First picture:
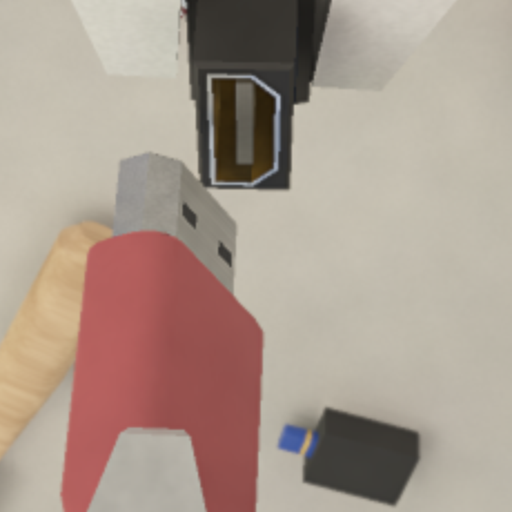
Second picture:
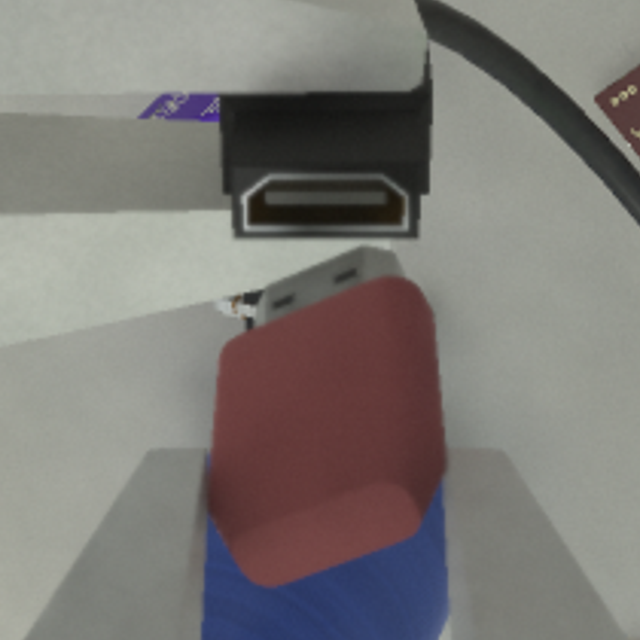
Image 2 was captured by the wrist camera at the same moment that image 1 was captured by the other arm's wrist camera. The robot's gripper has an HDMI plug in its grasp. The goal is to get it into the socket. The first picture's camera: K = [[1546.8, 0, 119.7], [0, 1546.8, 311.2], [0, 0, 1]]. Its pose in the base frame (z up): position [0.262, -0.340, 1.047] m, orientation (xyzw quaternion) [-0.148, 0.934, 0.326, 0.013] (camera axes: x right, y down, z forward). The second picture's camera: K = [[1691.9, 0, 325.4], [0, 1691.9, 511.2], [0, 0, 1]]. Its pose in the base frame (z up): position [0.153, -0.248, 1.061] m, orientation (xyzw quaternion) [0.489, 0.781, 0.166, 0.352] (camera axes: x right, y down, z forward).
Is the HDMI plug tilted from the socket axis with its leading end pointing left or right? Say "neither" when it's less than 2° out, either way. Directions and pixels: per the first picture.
neither

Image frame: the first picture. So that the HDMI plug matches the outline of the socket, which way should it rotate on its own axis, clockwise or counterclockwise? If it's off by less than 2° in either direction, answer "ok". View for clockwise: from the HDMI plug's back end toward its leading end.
Clockwise

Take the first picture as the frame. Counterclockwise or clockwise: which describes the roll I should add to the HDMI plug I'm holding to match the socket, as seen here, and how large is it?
Clockwise, 26°.

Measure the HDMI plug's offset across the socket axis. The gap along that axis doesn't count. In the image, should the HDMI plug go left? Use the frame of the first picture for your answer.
No

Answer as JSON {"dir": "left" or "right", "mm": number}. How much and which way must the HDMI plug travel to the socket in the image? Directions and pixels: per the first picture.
{"dir": "right", "mm": 4}
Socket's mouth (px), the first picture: [244, 132]
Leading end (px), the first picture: [186, 197]
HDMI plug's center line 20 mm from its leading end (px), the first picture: [169, 415]
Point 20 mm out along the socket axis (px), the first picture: [232, 340]
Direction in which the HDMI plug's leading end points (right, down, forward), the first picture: [0.08, -0.87, 0.49]
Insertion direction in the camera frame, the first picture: [0.08, -0.87, 0.49]
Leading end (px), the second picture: [325, 282]
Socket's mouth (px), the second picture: [325, 202]
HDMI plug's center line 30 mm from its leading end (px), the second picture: [325, 490]
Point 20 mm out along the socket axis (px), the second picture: [325, 322]
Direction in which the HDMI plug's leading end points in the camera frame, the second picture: [0.00, -0.64, 0.77]
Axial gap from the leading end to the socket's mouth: 7 mm
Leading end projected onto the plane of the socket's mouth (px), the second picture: [325, 244]
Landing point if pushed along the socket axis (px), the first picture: [191, 131]
